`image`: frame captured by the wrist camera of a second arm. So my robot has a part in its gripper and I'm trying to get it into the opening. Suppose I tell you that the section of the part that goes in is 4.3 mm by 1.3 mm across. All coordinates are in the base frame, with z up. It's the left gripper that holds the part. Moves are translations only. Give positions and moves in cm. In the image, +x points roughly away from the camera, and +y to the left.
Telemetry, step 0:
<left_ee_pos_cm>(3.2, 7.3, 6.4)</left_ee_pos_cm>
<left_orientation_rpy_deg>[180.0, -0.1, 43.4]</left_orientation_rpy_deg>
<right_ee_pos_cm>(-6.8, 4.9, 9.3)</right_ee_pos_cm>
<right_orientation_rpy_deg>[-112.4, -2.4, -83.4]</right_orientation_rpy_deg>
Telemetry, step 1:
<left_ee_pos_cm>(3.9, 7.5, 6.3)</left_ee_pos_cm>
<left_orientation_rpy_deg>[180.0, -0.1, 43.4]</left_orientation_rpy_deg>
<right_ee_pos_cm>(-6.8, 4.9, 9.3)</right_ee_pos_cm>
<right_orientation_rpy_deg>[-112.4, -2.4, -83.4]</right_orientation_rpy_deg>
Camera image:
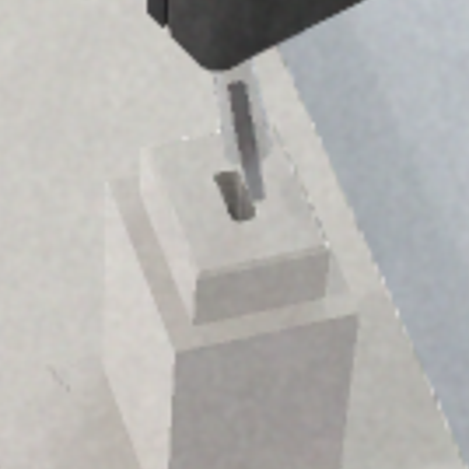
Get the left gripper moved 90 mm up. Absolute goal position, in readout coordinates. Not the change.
(3.9, 7.5, 15.3)

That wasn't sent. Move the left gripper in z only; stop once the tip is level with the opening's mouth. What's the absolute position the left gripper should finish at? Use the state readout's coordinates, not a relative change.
(3.9, 7.5, 6.0)
